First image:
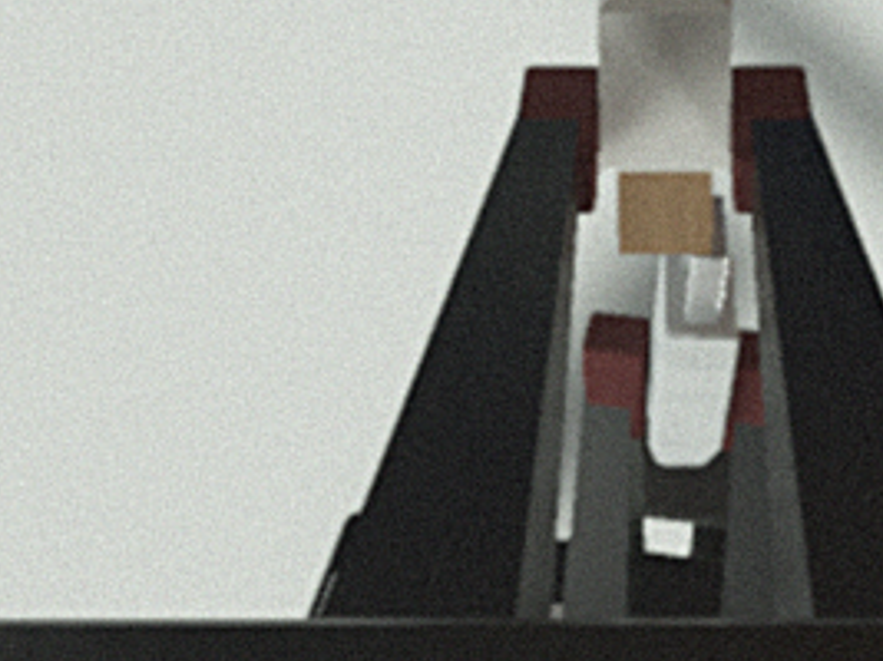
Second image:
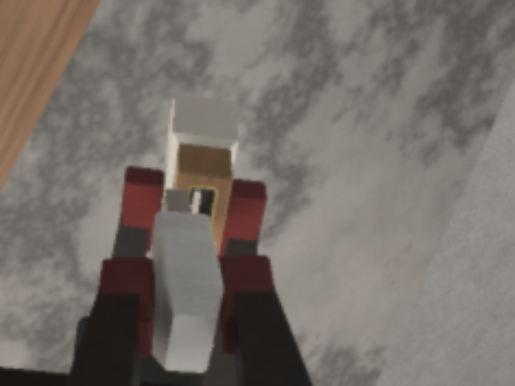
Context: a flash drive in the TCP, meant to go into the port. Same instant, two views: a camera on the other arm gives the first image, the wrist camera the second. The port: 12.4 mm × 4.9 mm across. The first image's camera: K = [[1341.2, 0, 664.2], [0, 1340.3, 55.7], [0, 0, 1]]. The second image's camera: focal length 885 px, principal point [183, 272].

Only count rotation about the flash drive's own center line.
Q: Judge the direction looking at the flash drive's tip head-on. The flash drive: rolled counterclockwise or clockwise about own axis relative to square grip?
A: counterclockwise

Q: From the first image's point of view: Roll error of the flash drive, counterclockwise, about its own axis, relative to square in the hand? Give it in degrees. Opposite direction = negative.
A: 9.3

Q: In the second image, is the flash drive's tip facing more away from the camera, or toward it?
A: away
